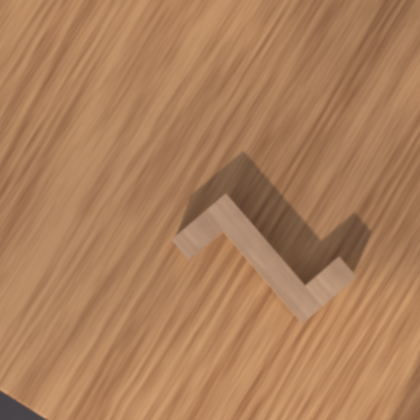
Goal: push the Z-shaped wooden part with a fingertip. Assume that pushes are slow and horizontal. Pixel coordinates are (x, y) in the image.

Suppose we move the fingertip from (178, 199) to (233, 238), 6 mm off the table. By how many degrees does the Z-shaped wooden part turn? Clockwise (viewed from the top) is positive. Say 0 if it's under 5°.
0

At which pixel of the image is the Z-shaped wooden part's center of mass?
(263, 258)

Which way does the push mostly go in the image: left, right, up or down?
right
